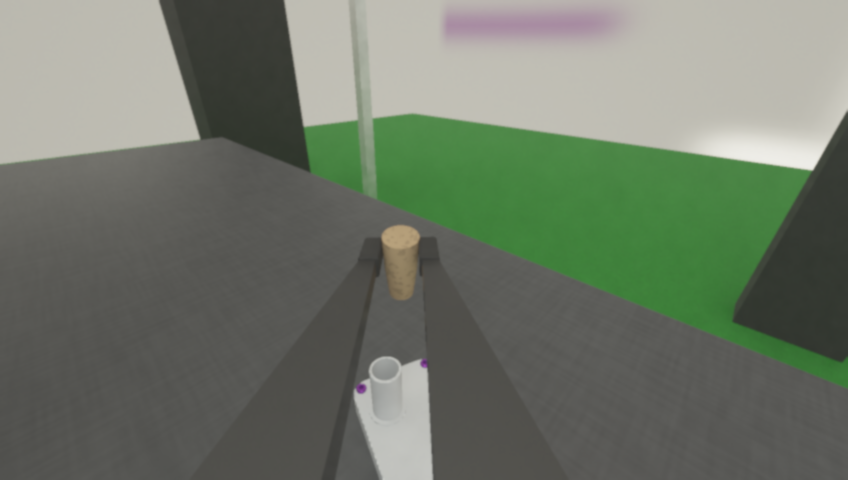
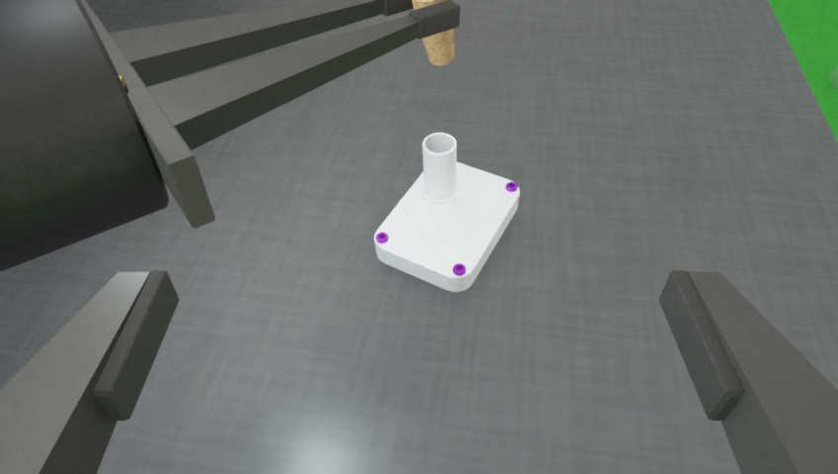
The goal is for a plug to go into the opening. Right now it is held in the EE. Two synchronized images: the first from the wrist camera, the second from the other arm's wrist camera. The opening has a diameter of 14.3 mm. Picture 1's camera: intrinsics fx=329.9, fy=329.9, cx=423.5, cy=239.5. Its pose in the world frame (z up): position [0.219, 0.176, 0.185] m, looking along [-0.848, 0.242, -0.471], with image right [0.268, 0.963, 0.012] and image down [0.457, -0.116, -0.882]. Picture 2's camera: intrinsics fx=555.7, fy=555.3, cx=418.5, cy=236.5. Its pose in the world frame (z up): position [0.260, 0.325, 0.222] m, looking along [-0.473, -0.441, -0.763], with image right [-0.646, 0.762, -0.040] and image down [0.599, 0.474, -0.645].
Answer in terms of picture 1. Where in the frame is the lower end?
[401, 290]

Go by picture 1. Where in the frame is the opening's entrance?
[385, 368]

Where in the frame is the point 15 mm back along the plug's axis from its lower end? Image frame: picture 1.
[401, 265]

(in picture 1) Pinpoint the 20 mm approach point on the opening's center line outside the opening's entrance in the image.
[383, 340]

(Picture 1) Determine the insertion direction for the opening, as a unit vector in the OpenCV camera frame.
[-0.01, 0.88, 0.47]

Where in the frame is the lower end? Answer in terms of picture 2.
[441, 56]

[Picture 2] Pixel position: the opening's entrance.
[439, 143]

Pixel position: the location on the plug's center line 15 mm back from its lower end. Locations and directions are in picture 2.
[436, 25]

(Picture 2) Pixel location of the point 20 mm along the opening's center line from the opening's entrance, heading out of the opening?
[438, 109]

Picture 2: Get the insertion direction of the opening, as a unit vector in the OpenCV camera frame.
[0.04, 0.65, 0.76]

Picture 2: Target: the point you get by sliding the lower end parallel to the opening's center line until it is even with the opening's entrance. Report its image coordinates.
[442, 158]

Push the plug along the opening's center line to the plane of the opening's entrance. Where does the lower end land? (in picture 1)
[403, 377]

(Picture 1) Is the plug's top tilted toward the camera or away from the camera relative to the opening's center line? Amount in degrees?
Toward, 11°

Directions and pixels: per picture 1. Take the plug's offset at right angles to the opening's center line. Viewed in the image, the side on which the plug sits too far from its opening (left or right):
Right

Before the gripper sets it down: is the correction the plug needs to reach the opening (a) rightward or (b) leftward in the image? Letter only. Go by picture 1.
b

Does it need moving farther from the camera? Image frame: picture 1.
Yes.

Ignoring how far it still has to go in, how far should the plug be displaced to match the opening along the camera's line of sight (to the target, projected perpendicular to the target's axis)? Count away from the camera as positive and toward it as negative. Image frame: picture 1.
+6 mm
